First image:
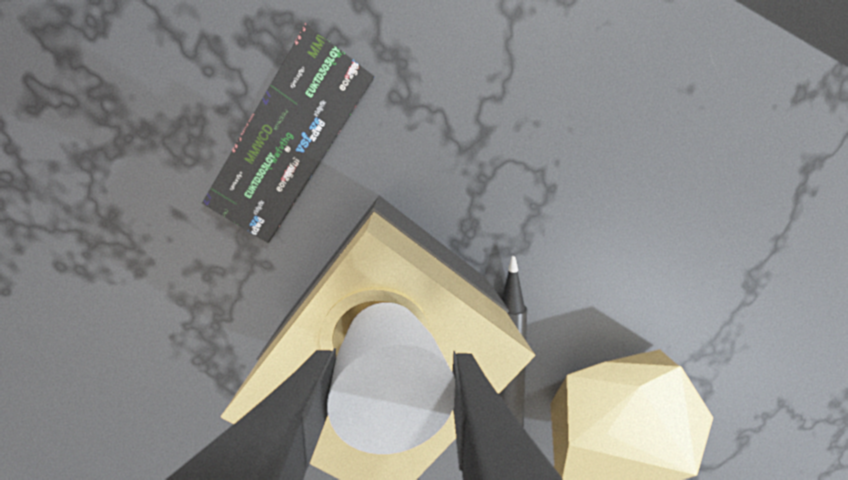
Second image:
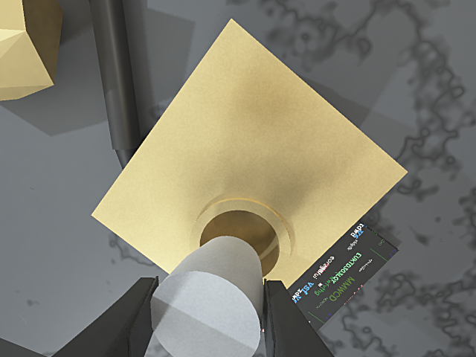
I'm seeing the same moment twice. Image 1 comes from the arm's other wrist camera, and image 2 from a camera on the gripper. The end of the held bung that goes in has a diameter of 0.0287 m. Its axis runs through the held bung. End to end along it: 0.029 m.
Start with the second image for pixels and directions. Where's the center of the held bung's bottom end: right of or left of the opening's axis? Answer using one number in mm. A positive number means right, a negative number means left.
-2.2
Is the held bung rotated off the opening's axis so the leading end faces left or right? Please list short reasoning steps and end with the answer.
Leading end at [229, 265]
20 mm back along its center line: [213, 301]
If it were straight, that would be at [221, 302]
The difference has a component of 8.2 px left
At about 3.44 px/mm, that's 8.2 / 3.44 = 2.4 mm
Its back end leans asin(2.4 / 20) = 7° that way, so its leading end points right
=> Right
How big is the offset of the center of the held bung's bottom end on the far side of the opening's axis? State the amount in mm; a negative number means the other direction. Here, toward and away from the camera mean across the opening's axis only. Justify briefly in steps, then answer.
The second image: leading end at [229, 265], opening at [239, 247]
The first image: leading end at [384, 335], opening at [376, 340]
Let g be the gap along the axis, d the offset away from the second image's camera, and s the offset to the right in the second image
s ≈ -2.2 mm
In the second image it looks 6.7 mm out along the axis: 0.47 g + 0.88 d + 0.02 s = 6.7
In the first image it looks -1.8 mm out along the axis: 0.53 g - 0.85 d - 0.04 s = -1.8
Solving: g = 4.7 mm, d = 5.2 mm
=> 5.2
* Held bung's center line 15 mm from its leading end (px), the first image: [388, 364]
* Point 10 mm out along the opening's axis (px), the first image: [374, 358]
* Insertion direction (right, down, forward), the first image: [-0.07, -0.26, 0.96]
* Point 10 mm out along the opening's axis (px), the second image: [236, 262]
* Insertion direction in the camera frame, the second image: [0.09, -0.25, 0.96]
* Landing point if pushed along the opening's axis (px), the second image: [230, 259]
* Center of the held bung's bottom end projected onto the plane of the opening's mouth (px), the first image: [385, 328]
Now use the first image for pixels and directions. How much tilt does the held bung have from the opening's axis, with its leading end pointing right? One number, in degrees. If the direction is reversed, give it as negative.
-7
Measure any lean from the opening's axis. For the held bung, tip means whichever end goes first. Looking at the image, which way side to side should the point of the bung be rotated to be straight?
Right
